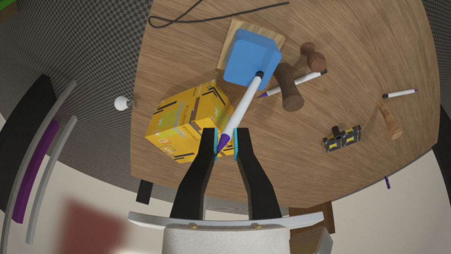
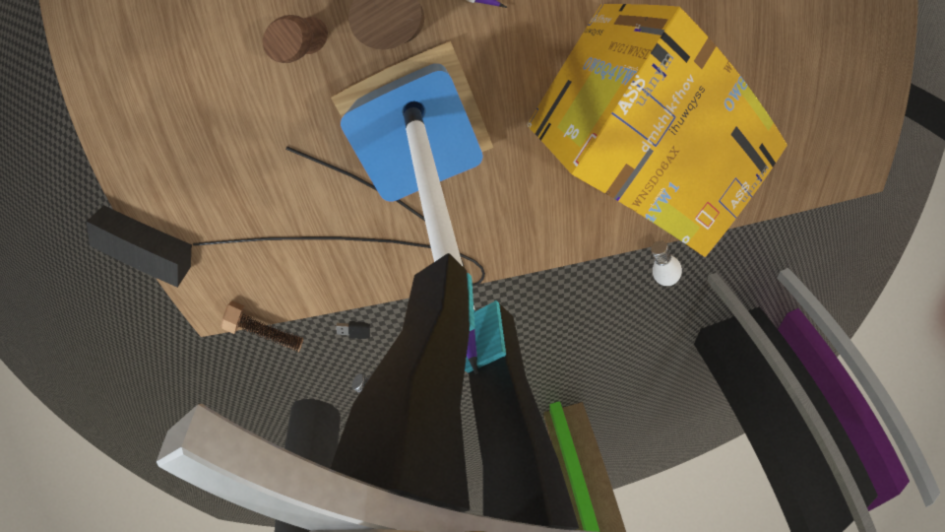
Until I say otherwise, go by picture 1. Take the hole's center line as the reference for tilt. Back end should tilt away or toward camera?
away
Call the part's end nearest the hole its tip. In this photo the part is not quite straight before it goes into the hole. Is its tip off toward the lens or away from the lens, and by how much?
Away from the lens, 12°
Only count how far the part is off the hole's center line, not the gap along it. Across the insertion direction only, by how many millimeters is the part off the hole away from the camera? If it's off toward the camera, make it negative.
-1.1 mm
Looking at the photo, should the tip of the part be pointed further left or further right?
It should be pointed further left.
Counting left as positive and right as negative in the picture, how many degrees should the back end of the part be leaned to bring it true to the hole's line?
-18°
